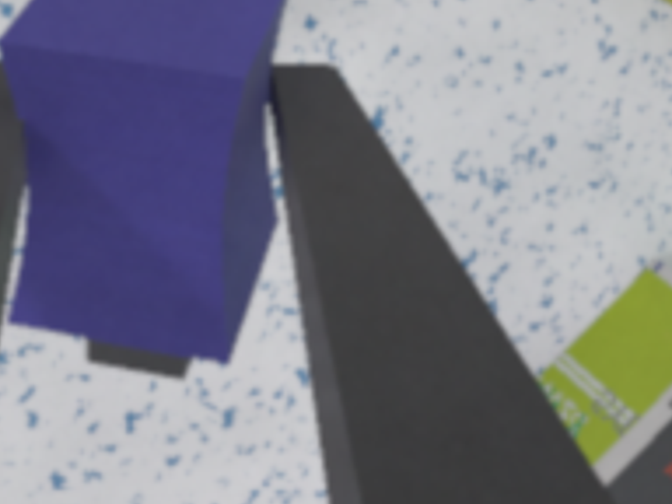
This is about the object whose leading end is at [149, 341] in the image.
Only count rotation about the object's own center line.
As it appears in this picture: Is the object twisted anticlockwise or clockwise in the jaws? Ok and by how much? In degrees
15 degrees clockwise

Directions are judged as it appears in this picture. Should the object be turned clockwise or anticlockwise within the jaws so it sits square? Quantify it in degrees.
15 degrees anticlockwise
